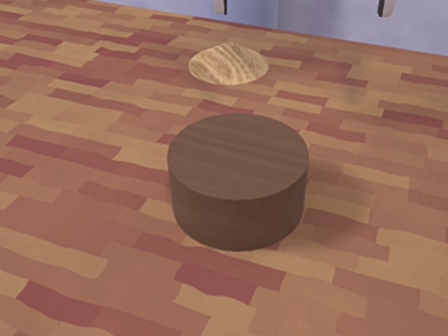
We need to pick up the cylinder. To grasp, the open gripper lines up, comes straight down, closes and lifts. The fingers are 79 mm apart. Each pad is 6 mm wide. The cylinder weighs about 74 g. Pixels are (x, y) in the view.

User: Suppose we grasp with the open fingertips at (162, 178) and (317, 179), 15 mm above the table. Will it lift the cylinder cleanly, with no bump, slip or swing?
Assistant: Yes
